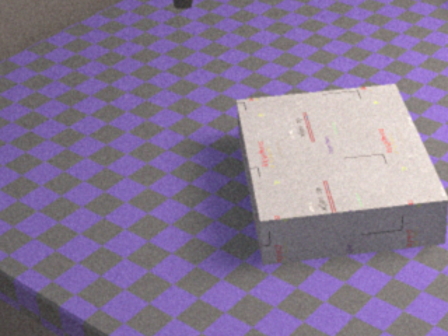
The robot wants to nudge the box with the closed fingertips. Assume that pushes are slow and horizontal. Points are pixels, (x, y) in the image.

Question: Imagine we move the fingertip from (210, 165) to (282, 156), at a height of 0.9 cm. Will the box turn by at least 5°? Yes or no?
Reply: Yes

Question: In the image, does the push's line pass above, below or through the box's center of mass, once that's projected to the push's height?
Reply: Above it

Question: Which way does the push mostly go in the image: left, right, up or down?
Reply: right
